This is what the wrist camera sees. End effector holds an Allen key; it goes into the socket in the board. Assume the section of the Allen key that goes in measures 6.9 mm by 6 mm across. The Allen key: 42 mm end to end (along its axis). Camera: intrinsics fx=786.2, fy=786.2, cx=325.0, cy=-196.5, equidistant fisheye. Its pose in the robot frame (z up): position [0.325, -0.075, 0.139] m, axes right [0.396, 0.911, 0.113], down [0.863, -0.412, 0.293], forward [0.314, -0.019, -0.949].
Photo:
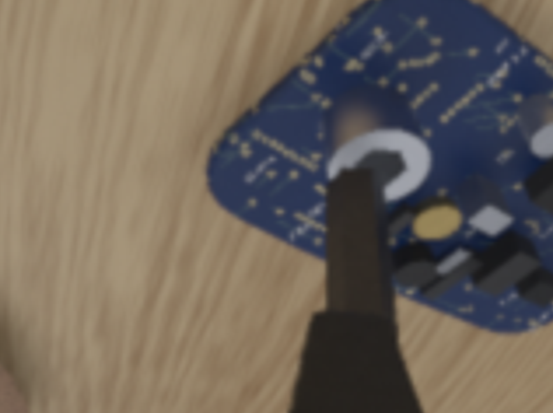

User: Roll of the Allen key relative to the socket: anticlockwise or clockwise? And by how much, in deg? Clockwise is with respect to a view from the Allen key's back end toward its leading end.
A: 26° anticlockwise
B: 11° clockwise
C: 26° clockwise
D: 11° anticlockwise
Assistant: D
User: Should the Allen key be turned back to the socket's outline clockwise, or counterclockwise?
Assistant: clockwise
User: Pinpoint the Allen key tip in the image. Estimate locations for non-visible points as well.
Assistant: (355, 183)
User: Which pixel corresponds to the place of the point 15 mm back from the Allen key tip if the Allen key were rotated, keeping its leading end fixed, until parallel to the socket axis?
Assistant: (376, 280)
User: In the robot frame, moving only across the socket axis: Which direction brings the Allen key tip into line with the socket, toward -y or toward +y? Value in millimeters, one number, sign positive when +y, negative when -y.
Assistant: +3
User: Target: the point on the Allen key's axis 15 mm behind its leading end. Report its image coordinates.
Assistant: (359, 277)
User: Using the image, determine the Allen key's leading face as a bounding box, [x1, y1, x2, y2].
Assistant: [331, 167, 379, 199]
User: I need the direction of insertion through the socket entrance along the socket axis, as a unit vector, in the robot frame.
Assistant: [0.00, 0.00, -1.00]
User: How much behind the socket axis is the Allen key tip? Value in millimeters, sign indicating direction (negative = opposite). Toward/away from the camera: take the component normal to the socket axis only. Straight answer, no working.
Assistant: -2
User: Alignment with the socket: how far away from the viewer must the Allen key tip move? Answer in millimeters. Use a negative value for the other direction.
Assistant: +2
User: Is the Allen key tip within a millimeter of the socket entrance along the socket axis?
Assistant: no
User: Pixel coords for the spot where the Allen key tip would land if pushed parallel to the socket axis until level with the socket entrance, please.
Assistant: (350, 162)
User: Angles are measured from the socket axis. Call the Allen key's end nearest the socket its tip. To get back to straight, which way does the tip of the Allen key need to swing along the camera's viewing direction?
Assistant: Toward the camera
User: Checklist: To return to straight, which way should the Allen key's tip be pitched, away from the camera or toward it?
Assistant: The tip should be pitched 4° toward the camera.
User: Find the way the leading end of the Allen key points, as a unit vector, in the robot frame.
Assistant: [0.09, 0.09, -0.99]
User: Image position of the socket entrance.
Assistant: (379, 168)
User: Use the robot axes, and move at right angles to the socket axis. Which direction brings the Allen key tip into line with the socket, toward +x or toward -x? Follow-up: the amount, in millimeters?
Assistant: +x, 3 mm
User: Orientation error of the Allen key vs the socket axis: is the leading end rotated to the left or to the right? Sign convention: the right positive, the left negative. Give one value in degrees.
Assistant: +6
